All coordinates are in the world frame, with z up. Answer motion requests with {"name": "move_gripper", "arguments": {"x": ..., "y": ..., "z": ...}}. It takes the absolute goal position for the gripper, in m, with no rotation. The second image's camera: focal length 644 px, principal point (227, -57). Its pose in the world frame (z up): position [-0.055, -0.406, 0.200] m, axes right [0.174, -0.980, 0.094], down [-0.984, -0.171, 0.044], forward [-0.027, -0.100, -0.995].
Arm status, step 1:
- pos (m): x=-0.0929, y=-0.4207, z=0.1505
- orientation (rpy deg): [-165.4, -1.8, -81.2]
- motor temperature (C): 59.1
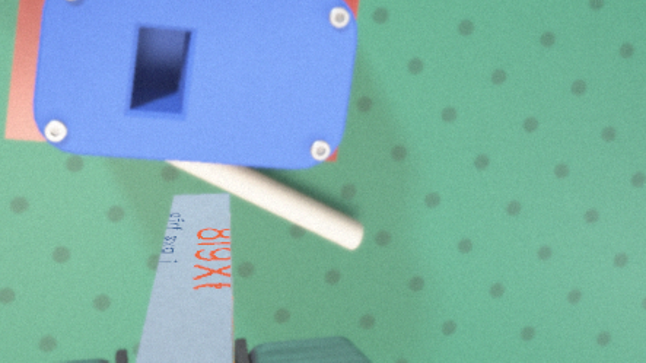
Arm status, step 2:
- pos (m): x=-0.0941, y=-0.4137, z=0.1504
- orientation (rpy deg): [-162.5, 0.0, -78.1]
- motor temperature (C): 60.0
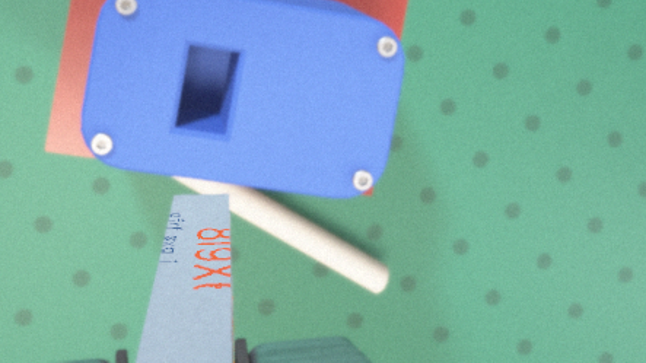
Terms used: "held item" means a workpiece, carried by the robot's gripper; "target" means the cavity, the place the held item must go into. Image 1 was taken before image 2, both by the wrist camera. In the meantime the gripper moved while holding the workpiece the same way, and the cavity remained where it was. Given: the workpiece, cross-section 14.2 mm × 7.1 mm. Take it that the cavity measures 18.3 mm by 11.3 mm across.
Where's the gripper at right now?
x=-0.0941, y=-0.4137, z=0.1504
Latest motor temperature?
60.0 C
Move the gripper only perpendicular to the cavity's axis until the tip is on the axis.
{"name": "move_gripper", "arguments": {"x": -0.0884, "y": -0.4169, "z": 0.1504}}
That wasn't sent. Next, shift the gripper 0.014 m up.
{"name": "move_gripper", "arguments": {"x": -0.0941, "y": -0.4137, "z": 0.1644}}
